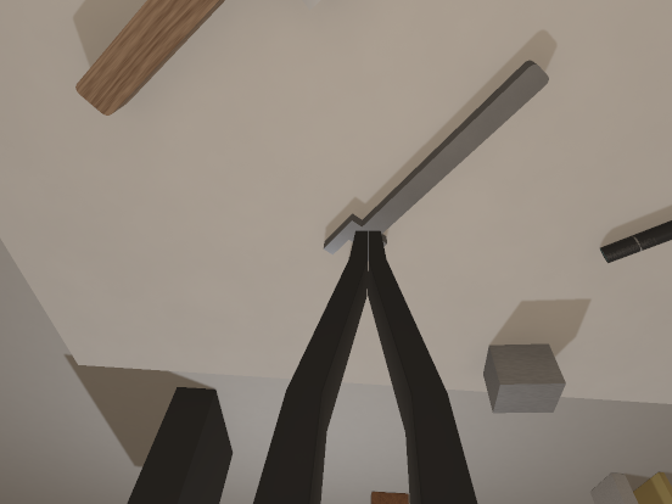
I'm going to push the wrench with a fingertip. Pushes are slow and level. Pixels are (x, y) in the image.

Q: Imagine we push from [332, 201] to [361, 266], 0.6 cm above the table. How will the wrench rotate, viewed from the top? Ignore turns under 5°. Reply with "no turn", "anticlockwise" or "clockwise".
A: anticlockwise
